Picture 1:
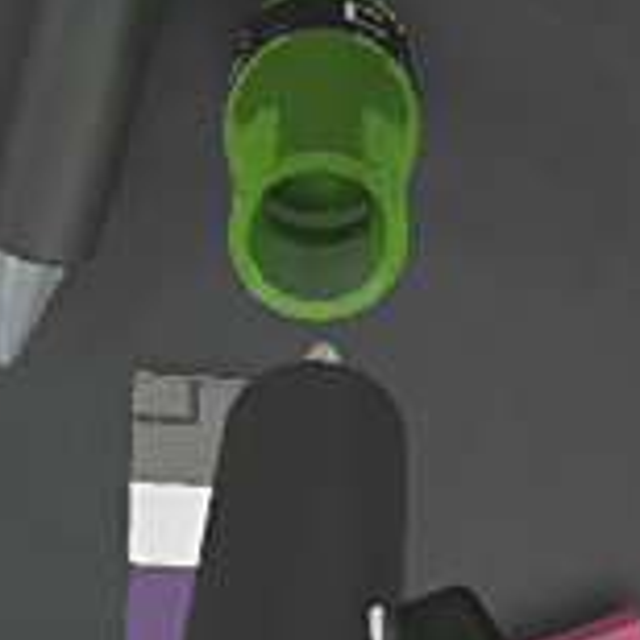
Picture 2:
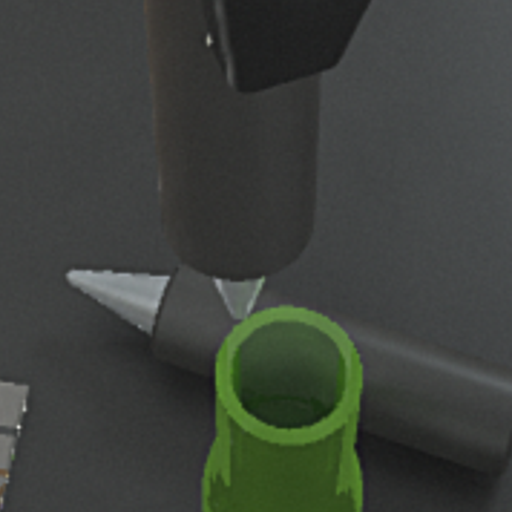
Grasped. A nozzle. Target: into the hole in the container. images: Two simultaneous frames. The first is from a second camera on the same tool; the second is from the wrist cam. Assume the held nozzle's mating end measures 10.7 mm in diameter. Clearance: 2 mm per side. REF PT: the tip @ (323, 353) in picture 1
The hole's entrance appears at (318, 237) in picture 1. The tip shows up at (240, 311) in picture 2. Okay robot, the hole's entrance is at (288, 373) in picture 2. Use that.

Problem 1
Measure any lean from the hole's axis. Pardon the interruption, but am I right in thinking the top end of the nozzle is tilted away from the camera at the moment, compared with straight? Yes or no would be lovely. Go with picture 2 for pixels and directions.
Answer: Yes
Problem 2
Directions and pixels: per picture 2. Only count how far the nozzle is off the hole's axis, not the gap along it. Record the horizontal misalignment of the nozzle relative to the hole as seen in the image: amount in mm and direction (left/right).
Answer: 6.1 mm left
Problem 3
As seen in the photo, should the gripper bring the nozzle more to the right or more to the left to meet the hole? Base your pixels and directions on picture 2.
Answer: It should bring it more to the right.
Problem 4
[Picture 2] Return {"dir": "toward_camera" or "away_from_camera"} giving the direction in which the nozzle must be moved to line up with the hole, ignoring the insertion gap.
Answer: {"dir": "away_from_camera"}
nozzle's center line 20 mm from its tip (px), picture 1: (313, 447)
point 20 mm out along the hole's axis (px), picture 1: (316, 312)
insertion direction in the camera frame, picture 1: [0.06, -0.49, 0.87]
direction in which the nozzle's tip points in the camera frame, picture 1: [0.10, -0.50, 0.86]
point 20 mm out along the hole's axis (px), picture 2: (293, 289)
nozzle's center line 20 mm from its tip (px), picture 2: (238, 210)
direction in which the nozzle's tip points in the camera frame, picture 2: [0.02, 0.74, 0.67]
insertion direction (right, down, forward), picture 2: [0.01, 0.72, 0.70]
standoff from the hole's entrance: 15.6 mm
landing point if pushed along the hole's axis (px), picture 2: (239, 375)
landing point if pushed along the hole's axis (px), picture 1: (324, 292)
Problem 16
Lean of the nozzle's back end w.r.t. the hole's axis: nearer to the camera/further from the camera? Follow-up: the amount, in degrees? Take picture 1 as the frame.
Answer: 0.9 degrees further
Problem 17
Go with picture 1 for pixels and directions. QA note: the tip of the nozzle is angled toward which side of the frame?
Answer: Right
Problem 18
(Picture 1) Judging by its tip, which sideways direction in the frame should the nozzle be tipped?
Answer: Left
